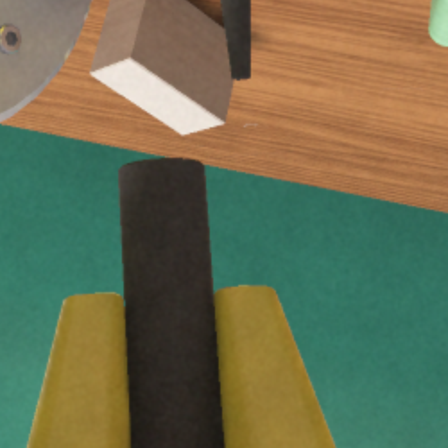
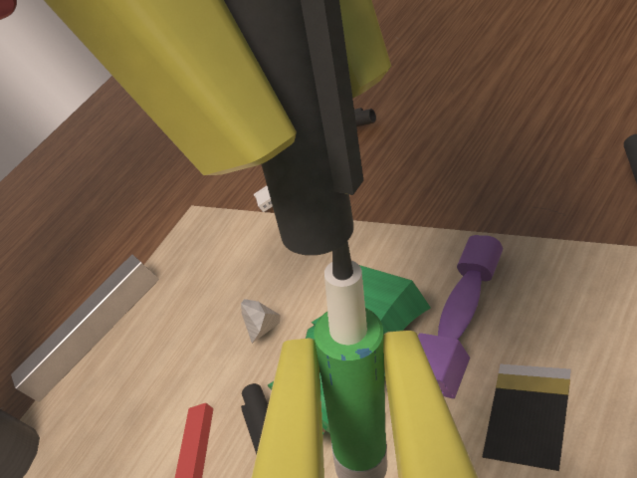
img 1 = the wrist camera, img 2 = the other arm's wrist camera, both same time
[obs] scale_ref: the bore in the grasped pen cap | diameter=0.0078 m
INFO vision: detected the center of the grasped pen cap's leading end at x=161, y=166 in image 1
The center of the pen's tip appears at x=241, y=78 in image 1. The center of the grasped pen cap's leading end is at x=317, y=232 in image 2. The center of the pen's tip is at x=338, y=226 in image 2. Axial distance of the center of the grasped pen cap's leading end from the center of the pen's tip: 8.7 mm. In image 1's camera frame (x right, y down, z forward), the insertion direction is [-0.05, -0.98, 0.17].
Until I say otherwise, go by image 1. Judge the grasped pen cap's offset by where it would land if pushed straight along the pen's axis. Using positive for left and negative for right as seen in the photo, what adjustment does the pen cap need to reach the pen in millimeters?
-9.6 mm
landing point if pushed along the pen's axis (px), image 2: x=323, y=276
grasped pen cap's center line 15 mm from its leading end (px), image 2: x=296, y=134
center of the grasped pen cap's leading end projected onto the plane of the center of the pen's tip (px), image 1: x=156, y=91
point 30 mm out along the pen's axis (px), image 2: x=321, y=44
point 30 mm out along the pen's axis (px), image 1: x=262, y=358

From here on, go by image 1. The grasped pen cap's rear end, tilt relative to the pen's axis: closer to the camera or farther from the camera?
closer

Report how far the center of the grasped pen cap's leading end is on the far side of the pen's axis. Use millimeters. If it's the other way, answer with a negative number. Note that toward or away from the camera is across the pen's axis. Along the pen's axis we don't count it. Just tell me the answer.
4.4

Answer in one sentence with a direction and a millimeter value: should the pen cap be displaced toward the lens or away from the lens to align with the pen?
It should be displaced 4.4 mm toward the lens.
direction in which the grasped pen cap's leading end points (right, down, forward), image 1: [-0.04, -0.97, 0.26]
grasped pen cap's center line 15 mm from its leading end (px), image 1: x=169, y=300

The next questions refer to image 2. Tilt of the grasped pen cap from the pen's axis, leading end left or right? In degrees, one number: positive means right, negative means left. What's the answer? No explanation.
4

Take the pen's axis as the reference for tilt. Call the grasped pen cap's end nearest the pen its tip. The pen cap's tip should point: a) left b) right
a
